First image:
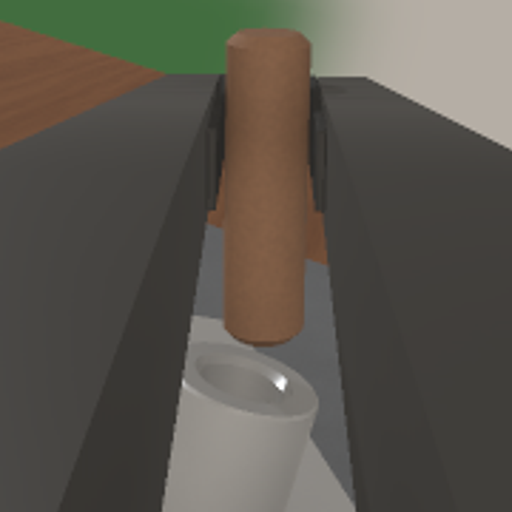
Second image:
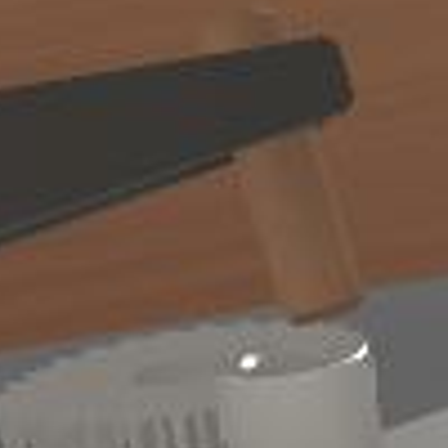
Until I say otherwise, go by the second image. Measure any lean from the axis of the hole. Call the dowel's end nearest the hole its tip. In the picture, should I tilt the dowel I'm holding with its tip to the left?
Yes
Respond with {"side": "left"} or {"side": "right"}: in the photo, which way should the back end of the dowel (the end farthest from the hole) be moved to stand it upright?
{"side": "right"}
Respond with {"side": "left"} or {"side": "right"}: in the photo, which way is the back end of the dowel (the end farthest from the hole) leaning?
{"side": "left"}
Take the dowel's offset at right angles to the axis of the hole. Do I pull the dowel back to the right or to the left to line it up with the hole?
left
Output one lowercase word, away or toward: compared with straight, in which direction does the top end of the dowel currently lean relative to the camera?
away
